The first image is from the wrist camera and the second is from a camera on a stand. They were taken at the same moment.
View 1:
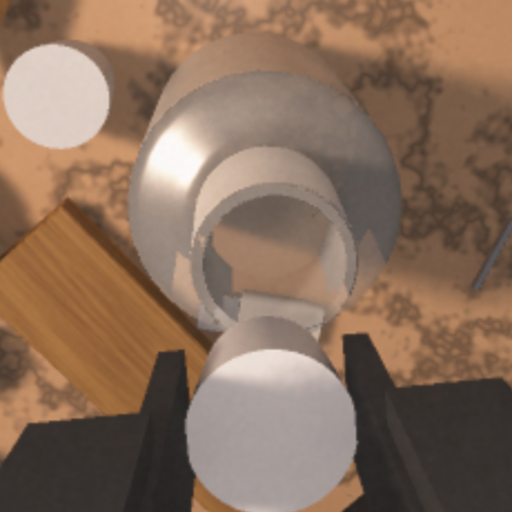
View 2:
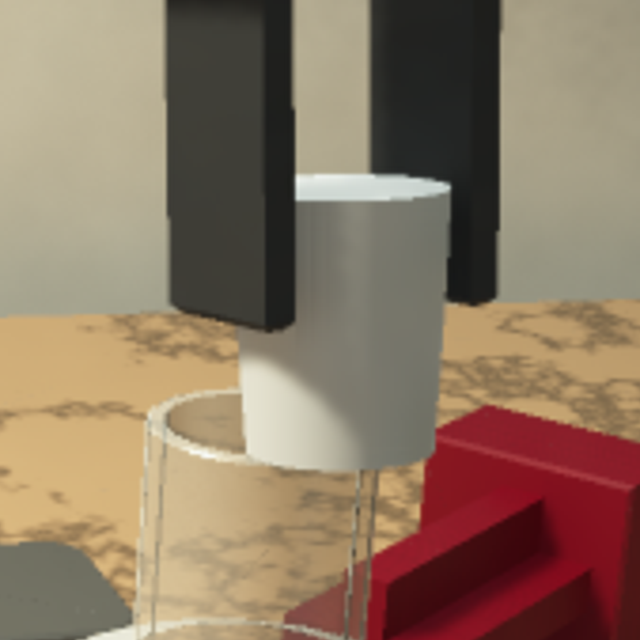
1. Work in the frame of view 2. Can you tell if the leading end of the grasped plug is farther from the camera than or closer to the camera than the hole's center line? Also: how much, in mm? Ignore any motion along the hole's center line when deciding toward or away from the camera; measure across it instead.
closer, 18.1 mm
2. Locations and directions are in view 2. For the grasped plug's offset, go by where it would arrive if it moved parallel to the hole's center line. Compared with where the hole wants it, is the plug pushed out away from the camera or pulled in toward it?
Pulled in
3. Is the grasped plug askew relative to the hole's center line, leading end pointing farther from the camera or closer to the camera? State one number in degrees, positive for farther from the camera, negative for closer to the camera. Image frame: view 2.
-6
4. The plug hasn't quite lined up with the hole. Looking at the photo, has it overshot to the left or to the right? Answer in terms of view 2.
It has overshot to the right.
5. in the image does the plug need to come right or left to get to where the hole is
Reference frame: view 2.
left
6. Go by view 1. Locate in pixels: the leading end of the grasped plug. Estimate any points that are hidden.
(266, 377)
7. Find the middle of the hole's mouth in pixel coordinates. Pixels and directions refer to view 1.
(275, 264)
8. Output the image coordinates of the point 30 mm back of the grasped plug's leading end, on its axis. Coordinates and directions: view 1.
(271, 429)
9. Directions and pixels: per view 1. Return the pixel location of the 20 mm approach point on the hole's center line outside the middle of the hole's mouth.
(280, 302)
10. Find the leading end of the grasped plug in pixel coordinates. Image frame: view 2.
(340, 450)
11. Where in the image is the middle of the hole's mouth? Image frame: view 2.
(265, 424)
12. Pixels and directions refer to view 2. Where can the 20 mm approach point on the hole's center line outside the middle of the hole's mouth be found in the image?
(276, 273)
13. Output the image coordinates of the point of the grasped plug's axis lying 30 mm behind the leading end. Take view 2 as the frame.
(339, 203)
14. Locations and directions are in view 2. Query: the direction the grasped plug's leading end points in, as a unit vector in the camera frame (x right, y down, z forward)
[0.01, 0.98, 0.21]
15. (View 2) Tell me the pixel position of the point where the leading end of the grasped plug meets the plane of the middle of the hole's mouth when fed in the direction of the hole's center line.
(338, 477)
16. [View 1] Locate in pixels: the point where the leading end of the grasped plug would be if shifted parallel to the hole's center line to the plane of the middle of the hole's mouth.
(266, 369)
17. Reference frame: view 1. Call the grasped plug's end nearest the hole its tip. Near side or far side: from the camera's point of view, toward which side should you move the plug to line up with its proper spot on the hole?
Near side
